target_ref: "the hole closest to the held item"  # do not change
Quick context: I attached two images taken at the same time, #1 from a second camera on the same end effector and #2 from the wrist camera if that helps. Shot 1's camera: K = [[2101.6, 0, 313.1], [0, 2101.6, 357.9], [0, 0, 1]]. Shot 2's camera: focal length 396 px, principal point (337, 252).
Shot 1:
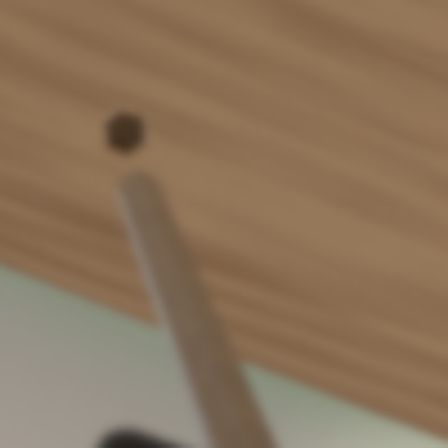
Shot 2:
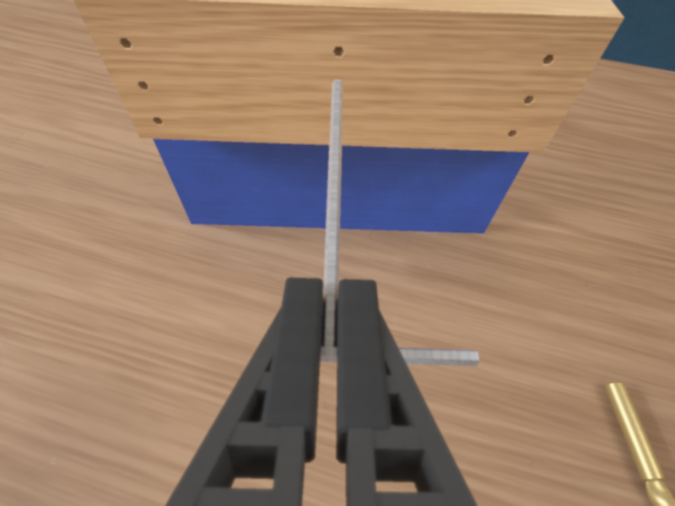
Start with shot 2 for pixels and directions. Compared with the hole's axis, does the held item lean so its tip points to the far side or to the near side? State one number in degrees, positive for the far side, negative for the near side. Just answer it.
-3
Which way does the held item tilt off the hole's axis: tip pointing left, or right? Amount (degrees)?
0°
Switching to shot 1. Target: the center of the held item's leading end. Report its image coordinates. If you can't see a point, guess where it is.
(138, 190)
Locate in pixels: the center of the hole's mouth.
(125, 132)
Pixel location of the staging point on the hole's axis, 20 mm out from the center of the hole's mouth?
(140, 197)
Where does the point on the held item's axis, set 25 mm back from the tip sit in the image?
(172, 277)
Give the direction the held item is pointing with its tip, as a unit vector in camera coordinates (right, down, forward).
[-0.16, -0.28, 0.95]
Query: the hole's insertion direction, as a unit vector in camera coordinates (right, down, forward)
[-0.14, -0.33, 0.93]
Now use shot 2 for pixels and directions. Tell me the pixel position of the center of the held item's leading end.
(337, 83)
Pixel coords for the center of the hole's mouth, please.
(338, 52)
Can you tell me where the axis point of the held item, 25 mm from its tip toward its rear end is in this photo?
(335, 142)
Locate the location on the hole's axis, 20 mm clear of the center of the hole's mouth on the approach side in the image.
(337, 88)
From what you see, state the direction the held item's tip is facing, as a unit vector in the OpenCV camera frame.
[0.02, -0.86, 0.51]
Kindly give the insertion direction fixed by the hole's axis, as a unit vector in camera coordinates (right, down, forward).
[0.02, -0.83, 0.56]
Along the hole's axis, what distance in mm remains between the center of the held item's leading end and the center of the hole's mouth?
17.6 mm
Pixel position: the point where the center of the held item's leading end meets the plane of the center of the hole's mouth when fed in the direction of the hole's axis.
(338, 51)
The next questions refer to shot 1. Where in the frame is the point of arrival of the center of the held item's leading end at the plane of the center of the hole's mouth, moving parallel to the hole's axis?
(124, 133)
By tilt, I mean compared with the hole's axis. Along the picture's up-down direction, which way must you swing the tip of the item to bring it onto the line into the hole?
Upward
